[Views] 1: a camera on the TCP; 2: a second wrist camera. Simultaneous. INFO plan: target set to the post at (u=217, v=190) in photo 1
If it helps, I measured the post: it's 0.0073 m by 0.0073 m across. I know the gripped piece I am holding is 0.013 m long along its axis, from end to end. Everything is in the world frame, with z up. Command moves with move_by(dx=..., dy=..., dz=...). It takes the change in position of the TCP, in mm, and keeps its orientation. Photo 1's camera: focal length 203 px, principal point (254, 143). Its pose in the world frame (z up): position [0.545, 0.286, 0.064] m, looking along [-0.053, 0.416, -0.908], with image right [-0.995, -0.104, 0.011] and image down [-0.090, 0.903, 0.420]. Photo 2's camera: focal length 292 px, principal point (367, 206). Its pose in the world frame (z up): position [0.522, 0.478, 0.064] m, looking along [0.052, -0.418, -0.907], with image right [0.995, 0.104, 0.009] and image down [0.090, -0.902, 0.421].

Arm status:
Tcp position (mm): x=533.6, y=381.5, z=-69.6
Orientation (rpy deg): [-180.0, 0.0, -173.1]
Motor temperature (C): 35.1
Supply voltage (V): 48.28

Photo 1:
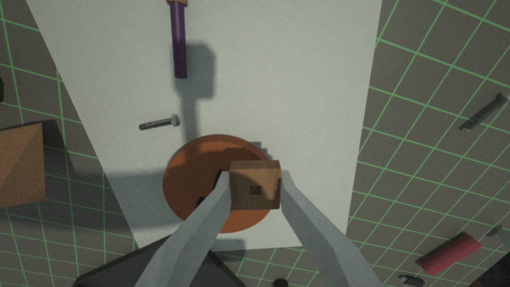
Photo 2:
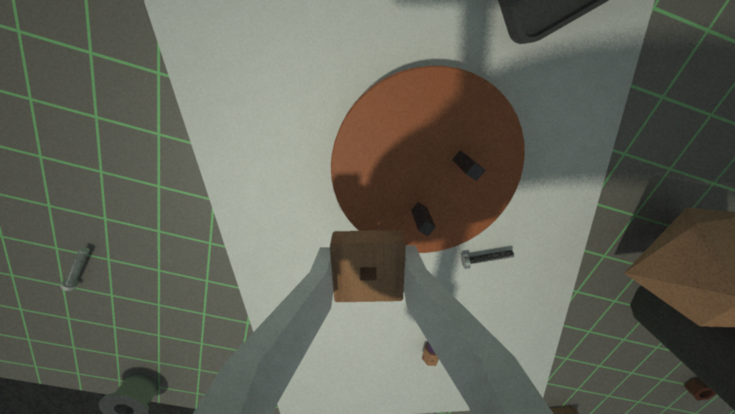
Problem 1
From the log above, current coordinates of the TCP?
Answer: x=533.6, y=381.5, z=-69.6
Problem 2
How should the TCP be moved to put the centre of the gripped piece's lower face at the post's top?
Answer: move_by(dx=31.8, dy=18.8, dz=-7.8)
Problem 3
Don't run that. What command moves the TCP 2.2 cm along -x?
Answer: move_by(dx=-22.0, dy=0.0, dz=0.0)
